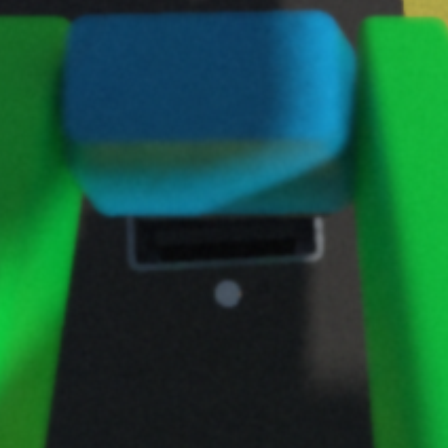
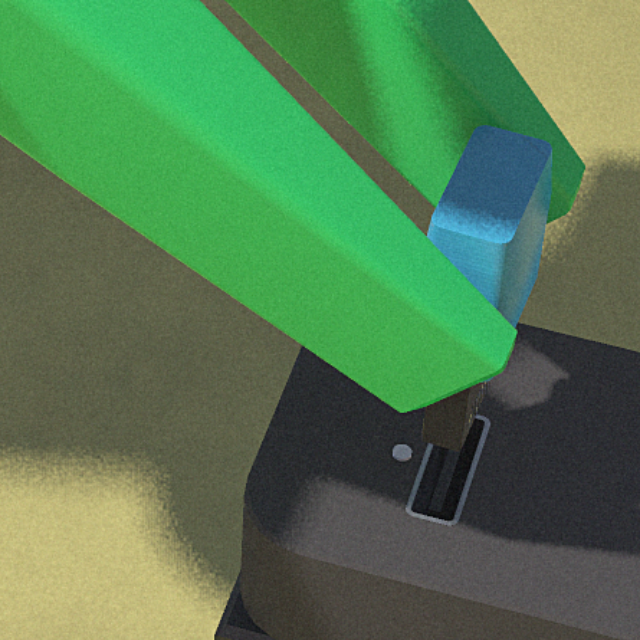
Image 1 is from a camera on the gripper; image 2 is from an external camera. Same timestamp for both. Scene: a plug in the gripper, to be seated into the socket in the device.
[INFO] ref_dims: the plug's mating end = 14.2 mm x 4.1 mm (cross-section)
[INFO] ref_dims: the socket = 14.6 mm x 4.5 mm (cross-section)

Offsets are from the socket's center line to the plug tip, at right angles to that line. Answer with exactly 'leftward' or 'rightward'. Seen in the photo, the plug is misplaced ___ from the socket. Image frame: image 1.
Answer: rightward

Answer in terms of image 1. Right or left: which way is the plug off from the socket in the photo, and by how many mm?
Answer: Right, 1.2 mm

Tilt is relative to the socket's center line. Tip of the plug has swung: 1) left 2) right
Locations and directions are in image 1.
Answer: 2

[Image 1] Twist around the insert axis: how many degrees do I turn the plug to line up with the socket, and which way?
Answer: 3.2°, counterclockwise

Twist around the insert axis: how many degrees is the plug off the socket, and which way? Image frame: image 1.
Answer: 3.2°, clockwise

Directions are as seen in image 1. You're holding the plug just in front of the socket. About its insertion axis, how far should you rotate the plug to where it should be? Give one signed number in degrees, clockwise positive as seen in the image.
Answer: -3.2°
